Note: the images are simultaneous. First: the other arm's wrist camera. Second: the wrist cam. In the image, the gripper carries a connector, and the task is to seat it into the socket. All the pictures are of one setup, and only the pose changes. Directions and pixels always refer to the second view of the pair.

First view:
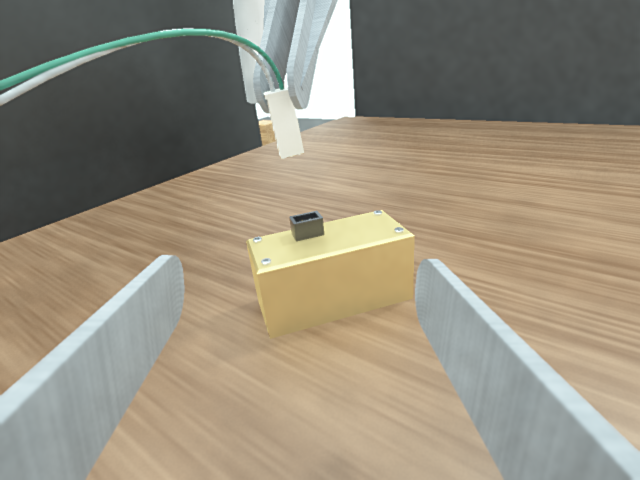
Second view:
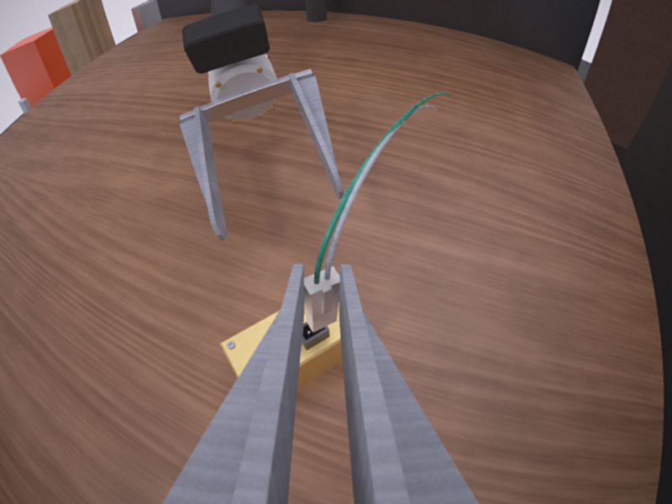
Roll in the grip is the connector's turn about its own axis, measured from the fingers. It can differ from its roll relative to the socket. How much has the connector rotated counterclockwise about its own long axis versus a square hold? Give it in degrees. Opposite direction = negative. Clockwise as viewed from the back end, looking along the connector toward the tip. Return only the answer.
28
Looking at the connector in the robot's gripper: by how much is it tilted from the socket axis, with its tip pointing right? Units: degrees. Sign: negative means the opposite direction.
-4
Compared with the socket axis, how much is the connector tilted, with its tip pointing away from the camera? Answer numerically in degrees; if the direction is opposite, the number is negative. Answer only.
-4
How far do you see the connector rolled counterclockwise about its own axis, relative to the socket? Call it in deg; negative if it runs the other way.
-4
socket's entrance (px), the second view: (312, 329)
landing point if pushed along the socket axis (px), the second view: (324, 344)
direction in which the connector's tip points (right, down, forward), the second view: [-0.04, 0.65, 0.76]
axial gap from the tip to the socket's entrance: 29 mm

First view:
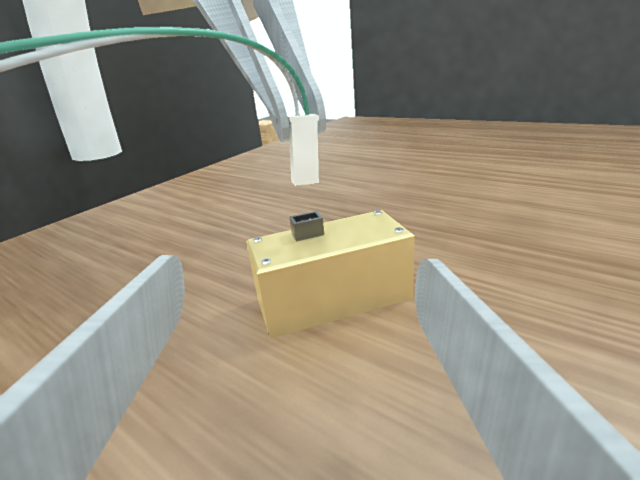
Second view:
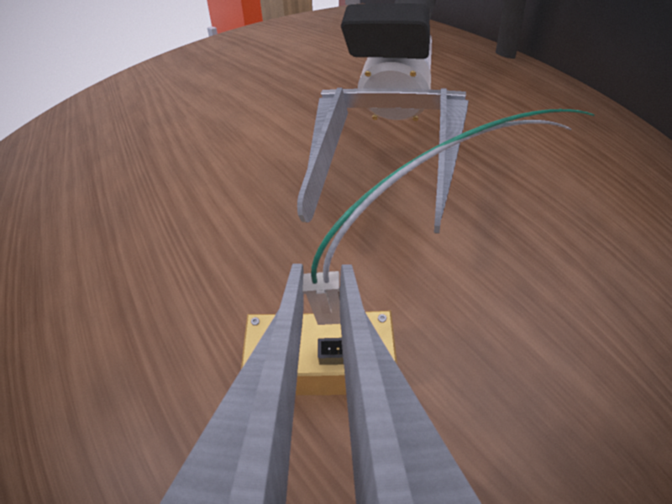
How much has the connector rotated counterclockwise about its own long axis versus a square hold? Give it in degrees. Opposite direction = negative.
0
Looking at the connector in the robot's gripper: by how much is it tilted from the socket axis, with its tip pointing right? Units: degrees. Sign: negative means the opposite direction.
5
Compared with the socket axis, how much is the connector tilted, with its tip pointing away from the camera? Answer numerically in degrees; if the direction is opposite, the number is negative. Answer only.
2
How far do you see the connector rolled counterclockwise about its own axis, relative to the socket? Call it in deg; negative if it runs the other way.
0
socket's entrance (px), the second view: (333, 347)
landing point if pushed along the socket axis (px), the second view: (332, 336)
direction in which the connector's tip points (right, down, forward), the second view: [0.11, 0.59, 0.80]
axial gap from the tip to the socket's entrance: 20 mm

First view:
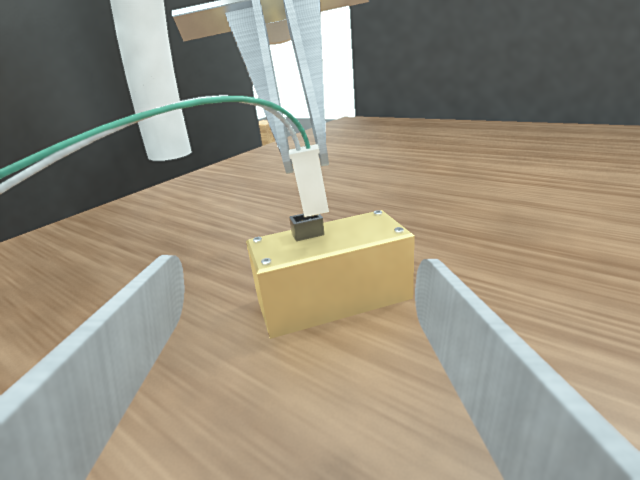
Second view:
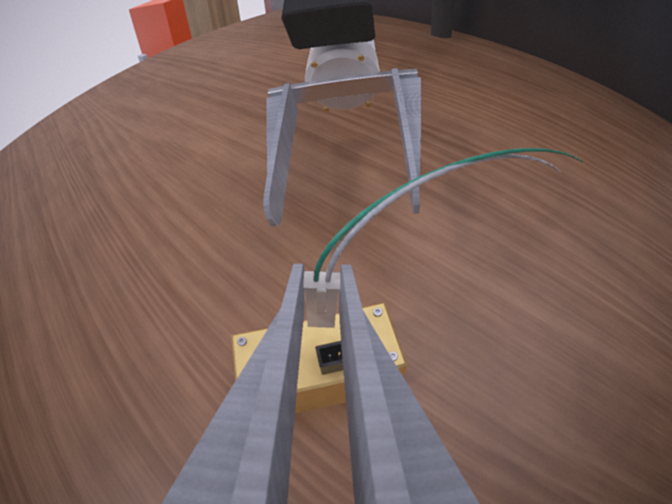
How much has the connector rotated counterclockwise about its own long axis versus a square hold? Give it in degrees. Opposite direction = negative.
-2
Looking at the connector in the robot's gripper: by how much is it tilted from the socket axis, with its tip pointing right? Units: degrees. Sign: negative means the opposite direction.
-5
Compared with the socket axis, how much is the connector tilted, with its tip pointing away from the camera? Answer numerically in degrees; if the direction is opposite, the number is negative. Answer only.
0
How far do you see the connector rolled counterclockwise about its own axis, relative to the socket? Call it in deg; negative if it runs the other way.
-14
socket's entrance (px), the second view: (334, 353)
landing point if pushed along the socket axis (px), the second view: (322, 328)
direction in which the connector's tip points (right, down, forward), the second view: [-0.04, 0.65, 0.76]
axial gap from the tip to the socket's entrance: 7 mm

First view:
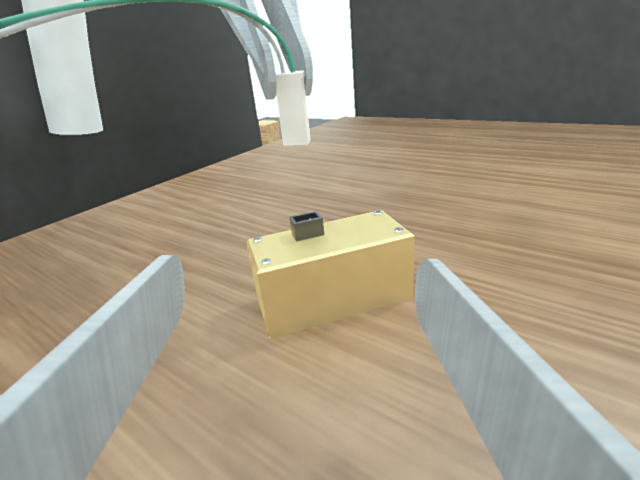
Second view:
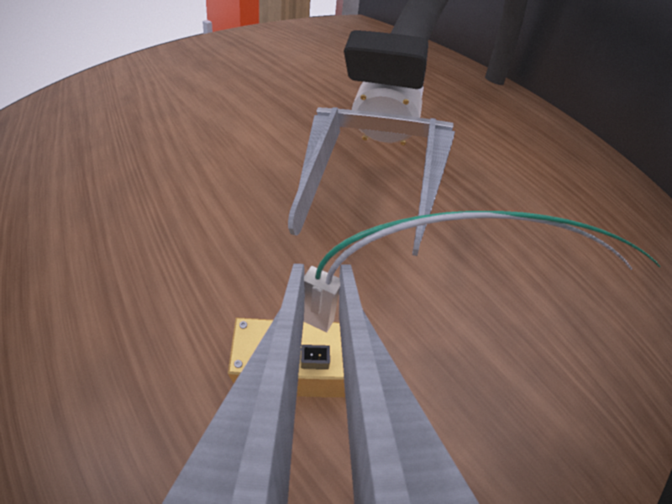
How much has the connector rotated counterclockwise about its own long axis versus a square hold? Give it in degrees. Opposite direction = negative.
-26
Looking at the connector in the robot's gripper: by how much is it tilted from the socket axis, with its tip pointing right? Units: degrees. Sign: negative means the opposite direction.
-1
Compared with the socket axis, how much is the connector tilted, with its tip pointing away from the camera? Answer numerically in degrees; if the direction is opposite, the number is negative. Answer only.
-2
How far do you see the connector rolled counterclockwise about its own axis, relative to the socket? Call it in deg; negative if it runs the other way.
-26
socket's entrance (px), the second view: (315, 353)
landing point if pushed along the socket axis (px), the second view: (315, 354)
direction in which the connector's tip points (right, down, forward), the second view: [-0.10, 0.65, 0.75]
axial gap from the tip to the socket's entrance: 37 mm

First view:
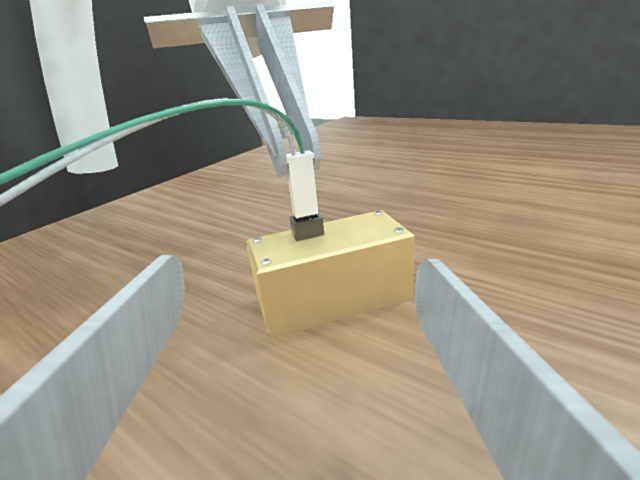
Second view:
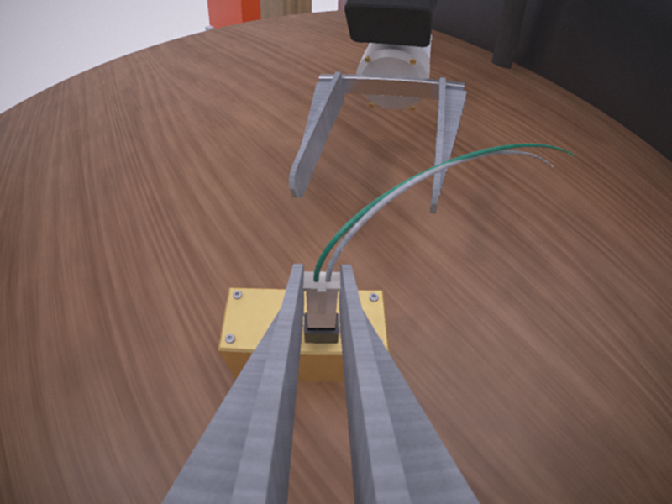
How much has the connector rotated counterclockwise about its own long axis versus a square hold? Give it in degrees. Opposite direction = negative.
0
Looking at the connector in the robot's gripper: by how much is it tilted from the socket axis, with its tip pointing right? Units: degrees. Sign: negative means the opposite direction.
0
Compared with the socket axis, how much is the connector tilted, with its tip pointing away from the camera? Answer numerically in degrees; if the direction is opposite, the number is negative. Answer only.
0
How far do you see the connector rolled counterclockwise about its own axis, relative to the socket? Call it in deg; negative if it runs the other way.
0
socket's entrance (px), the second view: (321, 323)
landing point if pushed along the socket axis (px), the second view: (321, 323)
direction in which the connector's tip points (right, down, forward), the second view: [-0.04, 0.65, 0.76]
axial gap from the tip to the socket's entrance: 2 mm

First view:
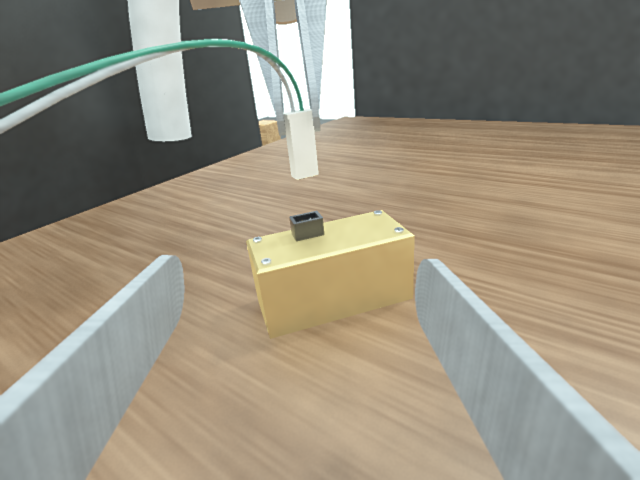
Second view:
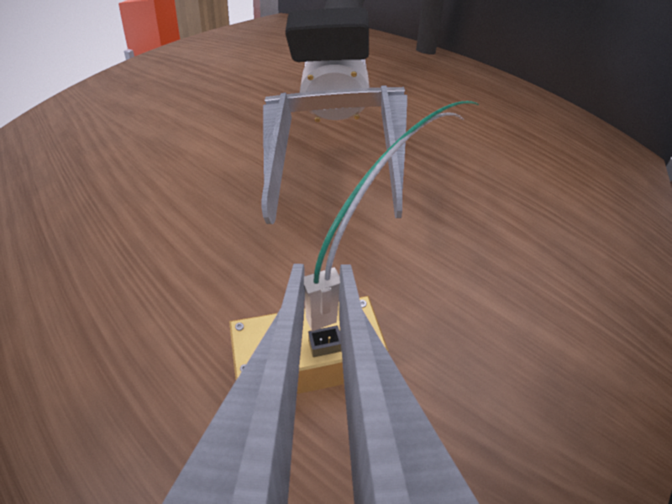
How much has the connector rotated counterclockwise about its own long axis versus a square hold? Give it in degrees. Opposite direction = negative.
22
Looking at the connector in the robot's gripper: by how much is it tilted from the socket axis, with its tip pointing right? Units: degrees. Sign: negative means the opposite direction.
0
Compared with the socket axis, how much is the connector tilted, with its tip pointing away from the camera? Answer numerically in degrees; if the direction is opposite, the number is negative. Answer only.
0
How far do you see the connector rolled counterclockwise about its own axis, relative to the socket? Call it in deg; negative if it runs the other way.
9
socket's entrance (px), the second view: (325, 337)
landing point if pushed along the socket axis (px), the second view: (321, 341)
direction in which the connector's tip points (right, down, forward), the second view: [-0.04, 0.65, 0.76]
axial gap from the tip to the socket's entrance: 20 mm
